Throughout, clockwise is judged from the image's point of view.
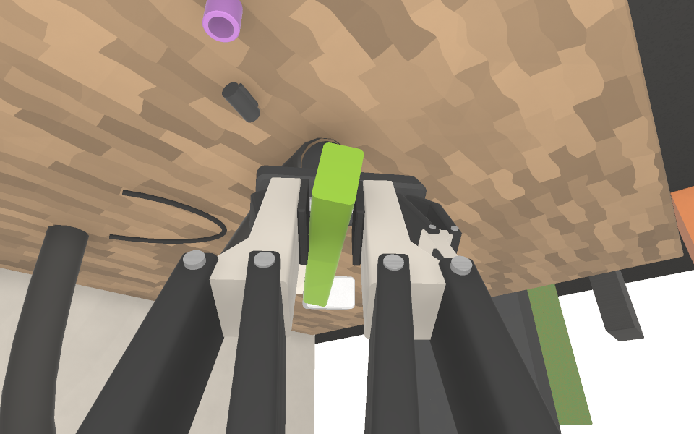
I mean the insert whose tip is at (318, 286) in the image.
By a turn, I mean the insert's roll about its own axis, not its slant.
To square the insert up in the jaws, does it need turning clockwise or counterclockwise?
counterclockwise
